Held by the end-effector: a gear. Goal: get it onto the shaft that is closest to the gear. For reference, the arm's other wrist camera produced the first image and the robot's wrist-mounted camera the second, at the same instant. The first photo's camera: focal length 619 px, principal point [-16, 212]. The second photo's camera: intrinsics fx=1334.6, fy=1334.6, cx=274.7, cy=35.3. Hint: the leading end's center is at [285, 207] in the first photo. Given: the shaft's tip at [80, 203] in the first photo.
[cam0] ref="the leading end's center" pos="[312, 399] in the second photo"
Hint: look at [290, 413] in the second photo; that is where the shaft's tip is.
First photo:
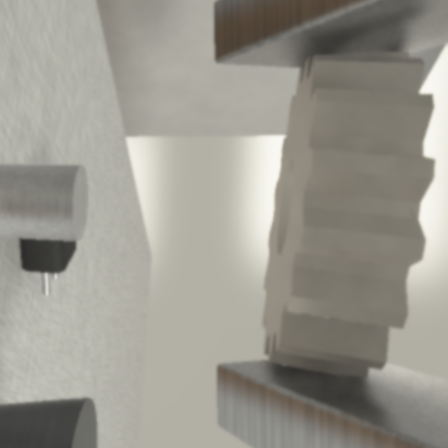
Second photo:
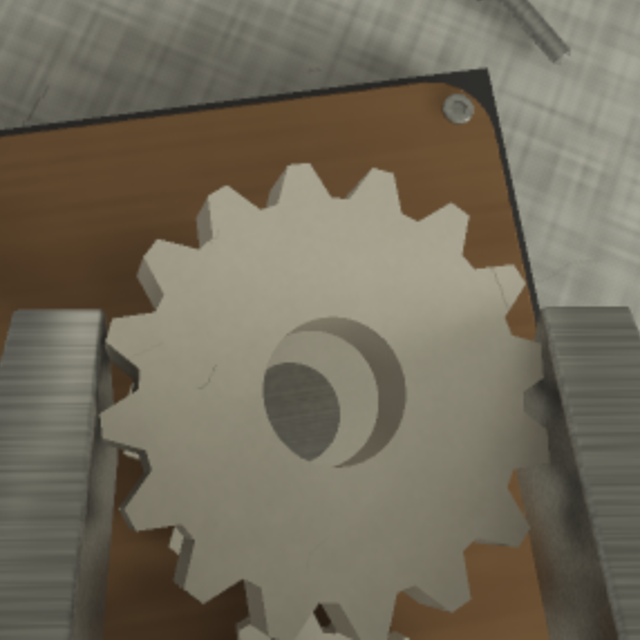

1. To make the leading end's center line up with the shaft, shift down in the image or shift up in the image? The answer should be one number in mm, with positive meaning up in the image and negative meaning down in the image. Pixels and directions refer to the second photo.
+0.4

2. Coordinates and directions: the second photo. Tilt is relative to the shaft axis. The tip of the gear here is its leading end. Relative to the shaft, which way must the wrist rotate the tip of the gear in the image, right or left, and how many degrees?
Right, 4.8 degrees

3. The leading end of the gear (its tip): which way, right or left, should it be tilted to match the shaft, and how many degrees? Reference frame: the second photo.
Right, 4.8°

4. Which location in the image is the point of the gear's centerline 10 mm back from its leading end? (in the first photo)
[372, 217]

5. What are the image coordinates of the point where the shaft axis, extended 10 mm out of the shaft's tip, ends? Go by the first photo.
[150, 205]

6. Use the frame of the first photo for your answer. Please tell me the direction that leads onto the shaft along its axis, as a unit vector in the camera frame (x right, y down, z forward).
[-0.94, -0.04, 0.34]

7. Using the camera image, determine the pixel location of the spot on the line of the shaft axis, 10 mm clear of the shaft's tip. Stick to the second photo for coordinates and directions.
[298, 407]

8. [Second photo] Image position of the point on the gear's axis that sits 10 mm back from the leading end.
[333, 391]

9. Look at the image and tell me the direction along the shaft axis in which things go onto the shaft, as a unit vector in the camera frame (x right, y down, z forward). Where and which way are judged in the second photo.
[-0.07, 0.33, 0.94]

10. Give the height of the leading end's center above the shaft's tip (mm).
27.3 mm

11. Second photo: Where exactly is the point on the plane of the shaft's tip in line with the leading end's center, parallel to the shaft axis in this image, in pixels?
[289, 417]

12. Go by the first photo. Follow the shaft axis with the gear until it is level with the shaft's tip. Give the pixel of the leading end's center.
[80, 201]

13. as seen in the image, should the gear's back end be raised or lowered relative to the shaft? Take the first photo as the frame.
it should be raised.
